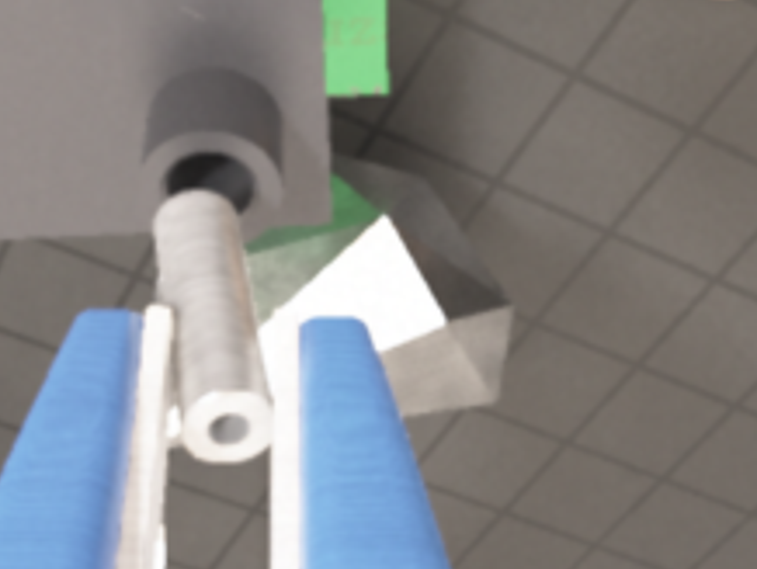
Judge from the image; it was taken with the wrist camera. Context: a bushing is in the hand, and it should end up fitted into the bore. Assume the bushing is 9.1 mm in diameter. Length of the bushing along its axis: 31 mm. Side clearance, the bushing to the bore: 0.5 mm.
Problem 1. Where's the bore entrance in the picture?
[209, 192]
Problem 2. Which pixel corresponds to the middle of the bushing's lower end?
[196, 225]
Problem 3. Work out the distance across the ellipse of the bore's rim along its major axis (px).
88 px
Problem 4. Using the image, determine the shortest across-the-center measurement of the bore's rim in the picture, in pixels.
72 px
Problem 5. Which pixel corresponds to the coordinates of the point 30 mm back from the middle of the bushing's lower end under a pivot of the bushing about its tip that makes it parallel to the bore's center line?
[179, 420]
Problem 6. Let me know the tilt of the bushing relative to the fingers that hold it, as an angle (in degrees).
8 deg
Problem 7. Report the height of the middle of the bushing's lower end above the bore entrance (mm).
9.4 mm
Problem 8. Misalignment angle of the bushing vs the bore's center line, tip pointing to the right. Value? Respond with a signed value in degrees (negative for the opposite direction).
-8
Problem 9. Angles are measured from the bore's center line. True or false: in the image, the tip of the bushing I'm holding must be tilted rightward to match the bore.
True
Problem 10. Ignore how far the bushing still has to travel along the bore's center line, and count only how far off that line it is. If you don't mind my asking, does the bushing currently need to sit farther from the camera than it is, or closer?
farther
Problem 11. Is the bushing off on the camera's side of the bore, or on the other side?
the camera's side
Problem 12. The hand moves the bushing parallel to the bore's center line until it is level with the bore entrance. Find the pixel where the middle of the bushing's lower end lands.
[200, 176]
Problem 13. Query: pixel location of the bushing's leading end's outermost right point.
[237, 225]
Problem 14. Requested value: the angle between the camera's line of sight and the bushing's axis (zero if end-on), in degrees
37 deg
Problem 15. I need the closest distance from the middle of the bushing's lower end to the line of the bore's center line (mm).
2.4 mm
